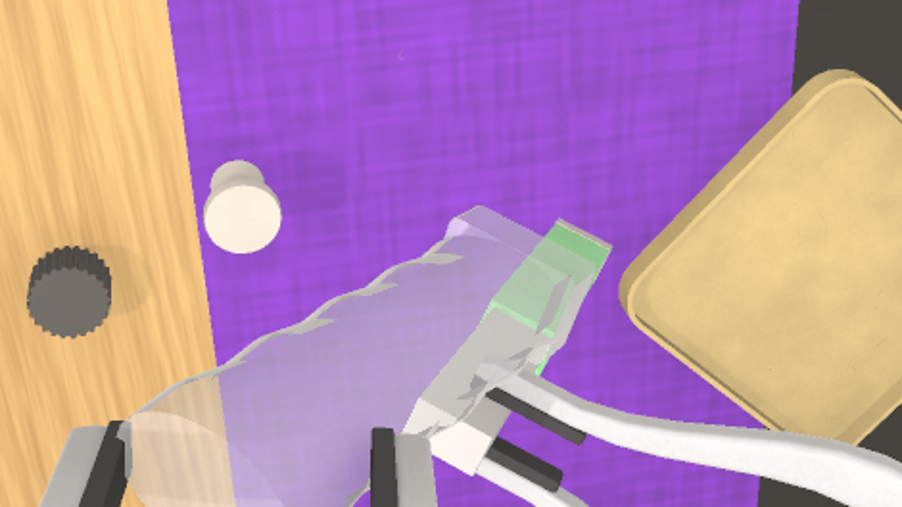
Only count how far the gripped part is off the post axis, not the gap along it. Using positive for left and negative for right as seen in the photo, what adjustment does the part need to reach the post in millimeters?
+12.9 mm
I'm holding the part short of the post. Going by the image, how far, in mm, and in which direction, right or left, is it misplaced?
12.9 mm, right
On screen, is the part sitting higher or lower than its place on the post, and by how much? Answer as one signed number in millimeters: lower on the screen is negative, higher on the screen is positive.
+29.1 mm
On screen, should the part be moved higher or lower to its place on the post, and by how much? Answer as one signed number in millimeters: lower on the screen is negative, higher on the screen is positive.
-29.1 mm
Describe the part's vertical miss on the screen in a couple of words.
Too far up
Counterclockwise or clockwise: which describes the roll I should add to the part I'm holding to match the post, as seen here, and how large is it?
Clockwise, 3°.
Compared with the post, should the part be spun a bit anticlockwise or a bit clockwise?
clockwise
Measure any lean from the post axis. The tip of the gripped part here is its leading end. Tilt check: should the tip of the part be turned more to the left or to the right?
left
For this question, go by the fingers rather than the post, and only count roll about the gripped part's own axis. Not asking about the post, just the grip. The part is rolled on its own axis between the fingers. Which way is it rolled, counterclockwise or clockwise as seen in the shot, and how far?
Clockwise, 17°
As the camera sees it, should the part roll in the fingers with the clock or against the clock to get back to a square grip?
against the clock
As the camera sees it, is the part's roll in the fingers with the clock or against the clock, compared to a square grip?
with the clock
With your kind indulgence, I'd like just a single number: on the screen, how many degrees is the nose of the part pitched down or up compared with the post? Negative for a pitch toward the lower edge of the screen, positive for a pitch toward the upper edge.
+3°
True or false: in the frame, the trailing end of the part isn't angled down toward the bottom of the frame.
False
